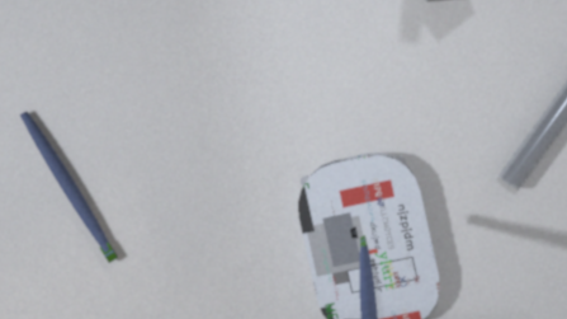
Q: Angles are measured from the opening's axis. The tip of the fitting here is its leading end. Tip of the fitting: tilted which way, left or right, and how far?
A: 3.2° to the left

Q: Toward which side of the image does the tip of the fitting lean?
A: Left

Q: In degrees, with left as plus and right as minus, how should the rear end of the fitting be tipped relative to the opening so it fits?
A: +3.2°

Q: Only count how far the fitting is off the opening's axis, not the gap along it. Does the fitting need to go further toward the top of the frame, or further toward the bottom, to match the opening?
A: Further toward the bottom

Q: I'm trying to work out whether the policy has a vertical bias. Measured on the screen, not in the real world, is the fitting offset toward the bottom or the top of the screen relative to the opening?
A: Top

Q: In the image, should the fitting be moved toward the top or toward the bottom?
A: Bottom

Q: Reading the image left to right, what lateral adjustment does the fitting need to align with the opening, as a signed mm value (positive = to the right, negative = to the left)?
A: -4.5 mm

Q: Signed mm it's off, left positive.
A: -4.5 mm

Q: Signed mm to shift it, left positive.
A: 4.5 mm

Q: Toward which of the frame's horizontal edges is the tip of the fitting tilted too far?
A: Toward the top edge

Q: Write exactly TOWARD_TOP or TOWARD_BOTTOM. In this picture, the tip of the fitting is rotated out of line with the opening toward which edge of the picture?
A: TOWARD_TOP

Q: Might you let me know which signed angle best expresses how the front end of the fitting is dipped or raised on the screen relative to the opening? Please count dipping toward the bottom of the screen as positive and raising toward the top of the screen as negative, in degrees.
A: -11.4°
